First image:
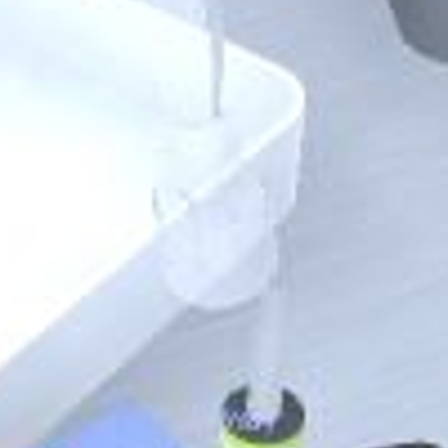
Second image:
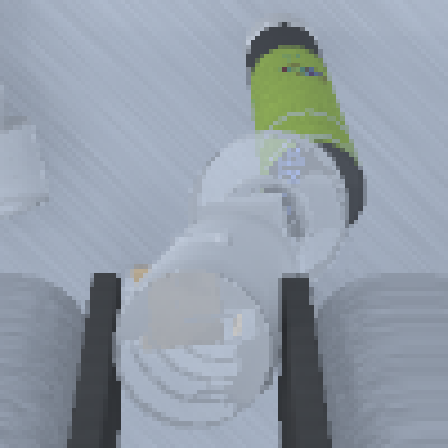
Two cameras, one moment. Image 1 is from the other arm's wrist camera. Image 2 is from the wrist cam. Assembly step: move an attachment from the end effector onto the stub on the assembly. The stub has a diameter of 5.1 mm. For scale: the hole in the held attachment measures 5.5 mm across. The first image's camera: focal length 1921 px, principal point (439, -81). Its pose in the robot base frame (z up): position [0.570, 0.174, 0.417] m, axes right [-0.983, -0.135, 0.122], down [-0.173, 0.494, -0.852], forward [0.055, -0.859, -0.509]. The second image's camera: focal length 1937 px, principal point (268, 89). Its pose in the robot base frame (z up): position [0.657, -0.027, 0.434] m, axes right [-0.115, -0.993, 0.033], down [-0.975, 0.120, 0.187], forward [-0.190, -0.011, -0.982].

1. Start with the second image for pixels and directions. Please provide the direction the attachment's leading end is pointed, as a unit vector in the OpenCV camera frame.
[0.05, -0.03, 1.00]
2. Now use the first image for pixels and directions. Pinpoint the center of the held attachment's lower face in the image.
(221, 269)
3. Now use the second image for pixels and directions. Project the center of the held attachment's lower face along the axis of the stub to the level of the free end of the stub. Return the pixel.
(271, 194)
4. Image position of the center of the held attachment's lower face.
(273, 204)
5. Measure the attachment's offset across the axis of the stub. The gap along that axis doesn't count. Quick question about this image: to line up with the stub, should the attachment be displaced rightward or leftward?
It should be displaced rightward.
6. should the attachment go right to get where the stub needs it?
yes
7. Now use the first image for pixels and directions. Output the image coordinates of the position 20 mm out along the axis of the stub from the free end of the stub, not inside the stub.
(288, 166)
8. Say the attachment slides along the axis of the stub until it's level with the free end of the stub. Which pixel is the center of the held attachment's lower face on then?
(219, 292)
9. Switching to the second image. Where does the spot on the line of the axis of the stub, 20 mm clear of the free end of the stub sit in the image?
(342, 306)
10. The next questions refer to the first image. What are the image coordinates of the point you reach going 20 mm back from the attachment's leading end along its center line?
(204, 159)
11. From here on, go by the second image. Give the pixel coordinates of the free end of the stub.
(329, 251)
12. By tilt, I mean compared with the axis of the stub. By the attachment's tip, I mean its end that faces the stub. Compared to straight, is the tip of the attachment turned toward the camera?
No
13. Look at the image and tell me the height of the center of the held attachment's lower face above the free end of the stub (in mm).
4.3
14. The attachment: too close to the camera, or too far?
Too close
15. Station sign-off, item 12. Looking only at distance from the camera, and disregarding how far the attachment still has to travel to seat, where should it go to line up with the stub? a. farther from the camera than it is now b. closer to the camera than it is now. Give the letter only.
a
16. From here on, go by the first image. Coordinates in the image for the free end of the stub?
(277, 276)
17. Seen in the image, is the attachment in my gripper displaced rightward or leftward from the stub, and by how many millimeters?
Leftward, 7.9 mm
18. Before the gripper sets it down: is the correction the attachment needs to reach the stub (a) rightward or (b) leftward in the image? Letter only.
a
